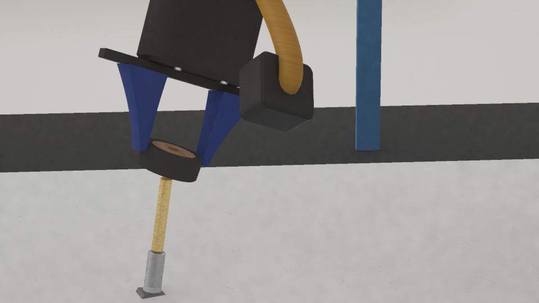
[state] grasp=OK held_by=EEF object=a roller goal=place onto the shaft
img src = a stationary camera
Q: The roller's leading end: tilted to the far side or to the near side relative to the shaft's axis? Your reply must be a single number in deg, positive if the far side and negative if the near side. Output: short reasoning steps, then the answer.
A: If it were straight, the roller would be seen about 79° from end-on
It's seen about 78° from end-on
Its rear end leans 79 - 78 = 1° to the near side, so its leading end points to the far side
Answer: 1

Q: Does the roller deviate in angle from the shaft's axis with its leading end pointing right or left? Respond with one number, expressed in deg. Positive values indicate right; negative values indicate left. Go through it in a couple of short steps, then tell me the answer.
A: Leading end at (166, 170)
10 mm back along its center line: (171, 156)
If it were straight, that would be at (168, 155)
The difference has a component of 3.1 px right
At about 1.55 px/mm, that's 3.1 / 1.55 = 2.0 mm
Its rear end leans asin(2.0 / 10) = 12° that way, so its leading end points left
Answer: -12
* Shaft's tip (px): (166, 177)
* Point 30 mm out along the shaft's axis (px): (172, 132)
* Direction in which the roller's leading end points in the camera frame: [-0.34, 0.93, 0.15]
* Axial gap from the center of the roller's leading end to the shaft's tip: 4.1 mm
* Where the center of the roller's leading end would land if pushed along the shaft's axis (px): (165, 176)
